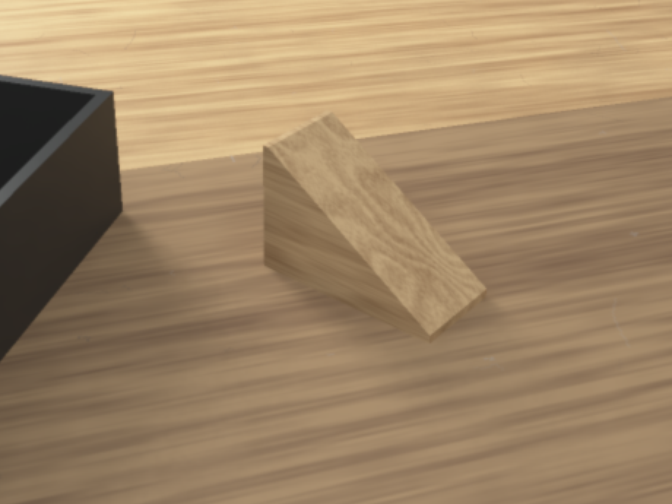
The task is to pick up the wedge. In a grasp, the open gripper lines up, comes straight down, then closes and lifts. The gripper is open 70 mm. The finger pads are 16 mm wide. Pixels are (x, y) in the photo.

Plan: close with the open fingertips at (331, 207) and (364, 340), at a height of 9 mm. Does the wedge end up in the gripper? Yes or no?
No
